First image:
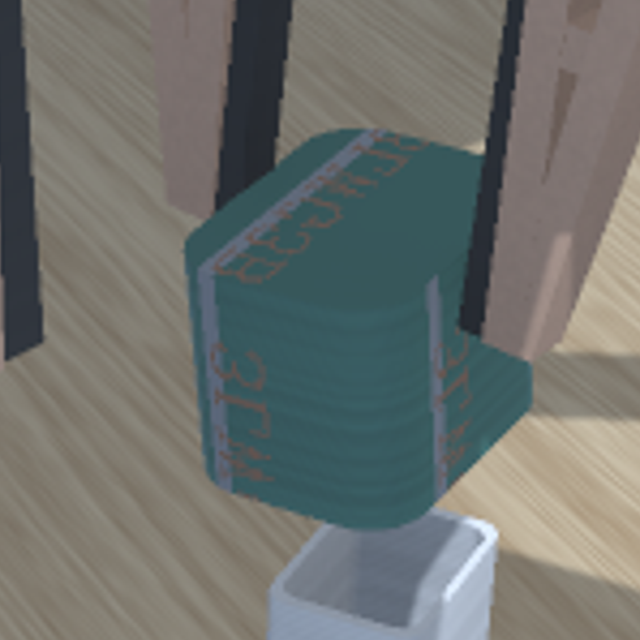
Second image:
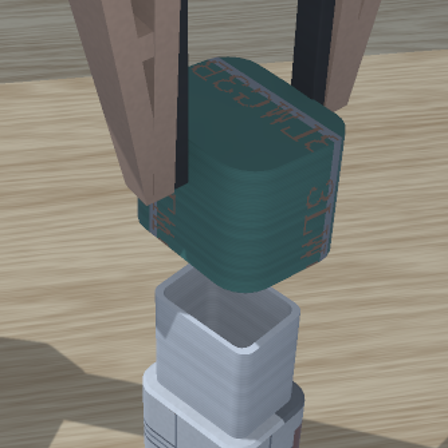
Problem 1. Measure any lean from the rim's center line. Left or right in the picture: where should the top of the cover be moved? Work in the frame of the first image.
Right
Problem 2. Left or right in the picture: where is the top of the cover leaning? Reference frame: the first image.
Left
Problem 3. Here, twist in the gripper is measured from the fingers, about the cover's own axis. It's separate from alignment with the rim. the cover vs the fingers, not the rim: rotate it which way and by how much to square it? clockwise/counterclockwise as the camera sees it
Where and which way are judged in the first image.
clockwise, 3°
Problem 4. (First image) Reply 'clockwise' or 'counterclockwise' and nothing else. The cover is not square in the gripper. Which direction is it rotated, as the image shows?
counterclockwise
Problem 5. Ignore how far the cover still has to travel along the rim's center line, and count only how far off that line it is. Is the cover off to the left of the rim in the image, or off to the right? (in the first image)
It's off to the left.
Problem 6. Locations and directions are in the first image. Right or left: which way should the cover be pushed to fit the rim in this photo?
It should be pushed to the right.
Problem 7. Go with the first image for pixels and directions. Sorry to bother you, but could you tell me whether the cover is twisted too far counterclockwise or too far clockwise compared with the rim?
Clockwise
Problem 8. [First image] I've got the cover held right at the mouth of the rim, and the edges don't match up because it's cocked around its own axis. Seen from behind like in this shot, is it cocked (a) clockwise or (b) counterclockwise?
a
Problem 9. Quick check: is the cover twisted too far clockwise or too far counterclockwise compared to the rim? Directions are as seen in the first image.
clockwise
